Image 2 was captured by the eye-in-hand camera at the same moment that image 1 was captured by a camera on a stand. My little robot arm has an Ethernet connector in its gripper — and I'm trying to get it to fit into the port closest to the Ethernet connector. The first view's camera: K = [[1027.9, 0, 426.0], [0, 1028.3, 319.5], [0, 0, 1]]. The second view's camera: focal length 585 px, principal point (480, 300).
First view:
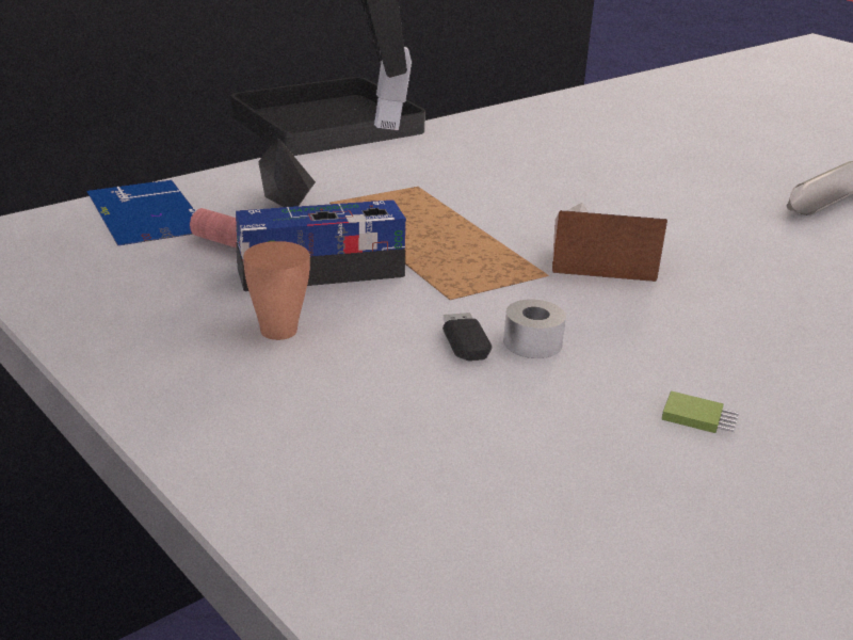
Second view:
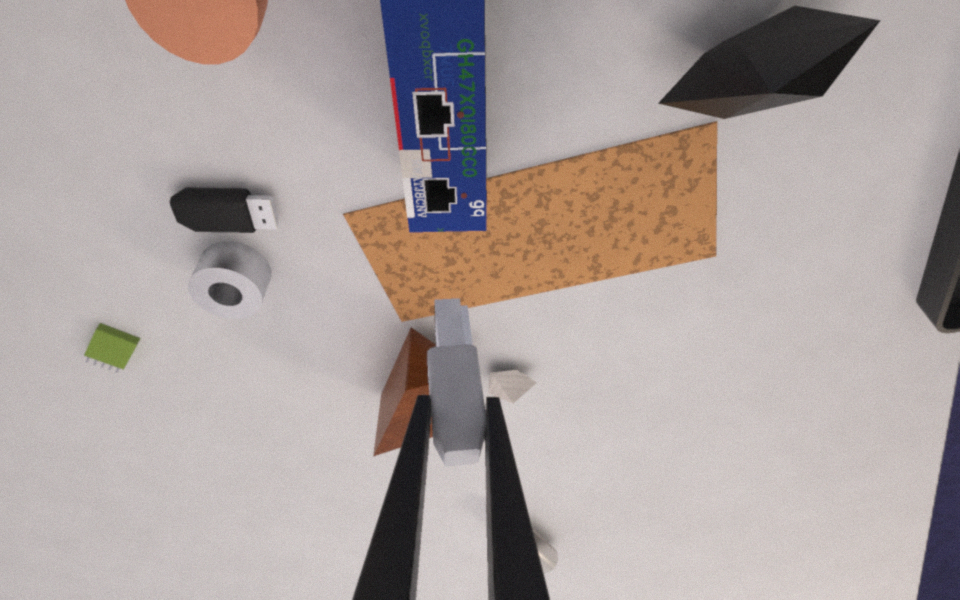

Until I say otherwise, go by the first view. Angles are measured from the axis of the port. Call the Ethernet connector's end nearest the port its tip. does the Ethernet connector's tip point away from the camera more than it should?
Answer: no
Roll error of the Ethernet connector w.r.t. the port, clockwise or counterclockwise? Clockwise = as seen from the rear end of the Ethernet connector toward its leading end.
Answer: clockwise
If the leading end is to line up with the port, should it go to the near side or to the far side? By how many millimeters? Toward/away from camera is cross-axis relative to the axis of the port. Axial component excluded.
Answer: 5.3 mm to the near side
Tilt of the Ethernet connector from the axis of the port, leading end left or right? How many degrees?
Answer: 7° left
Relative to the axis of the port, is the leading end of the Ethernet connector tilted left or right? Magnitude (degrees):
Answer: 7° left
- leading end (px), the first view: (386, 127)
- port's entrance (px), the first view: (375, 212)
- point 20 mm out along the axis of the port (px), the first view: (375, 177)
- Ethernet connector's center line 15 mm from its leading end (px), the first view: (390, 98)
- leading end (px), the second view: (446, 311)
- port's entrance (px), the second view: (437, 195)
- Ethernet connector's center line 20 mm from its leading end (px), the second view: (453, 375)
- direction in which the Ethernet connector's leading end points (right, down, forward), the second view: [-0.12, -0.80, 0.59]
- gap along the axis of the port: 45.9 mm
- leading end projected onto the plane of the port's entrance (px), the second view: (450, 210)
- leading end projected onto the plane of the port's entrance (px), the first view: (384, 209)
